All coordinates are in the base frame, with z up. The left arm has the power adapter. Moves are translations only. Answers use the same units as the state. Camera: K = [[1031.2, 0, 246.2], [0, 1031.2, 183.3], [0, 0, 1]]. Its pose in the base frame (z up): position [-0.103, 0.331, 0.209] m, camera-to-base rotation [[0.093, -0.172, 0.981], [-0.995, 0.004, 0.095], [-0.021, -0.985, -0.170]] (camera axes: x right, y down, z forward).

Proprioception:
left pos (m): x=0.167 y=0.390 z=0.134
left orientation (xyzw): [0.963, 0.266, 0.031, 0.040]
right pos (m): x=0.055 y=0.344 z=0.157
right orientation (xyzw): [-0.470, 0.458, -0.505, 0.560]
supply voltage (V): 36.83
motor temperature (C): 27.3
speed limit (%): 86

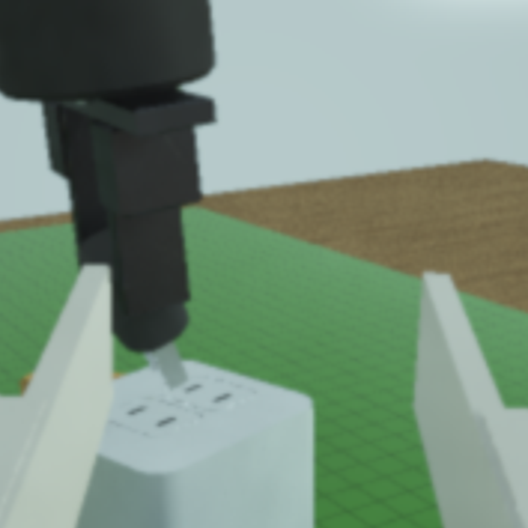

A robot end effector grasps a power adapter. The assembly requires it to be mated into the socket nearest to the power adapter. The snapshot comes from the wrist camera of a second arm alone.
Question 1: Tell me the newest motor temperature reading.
27.3 C

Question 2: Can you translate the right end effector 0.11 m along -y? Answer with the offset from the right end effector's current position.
x=0.000 y=-0.110 z=0.000
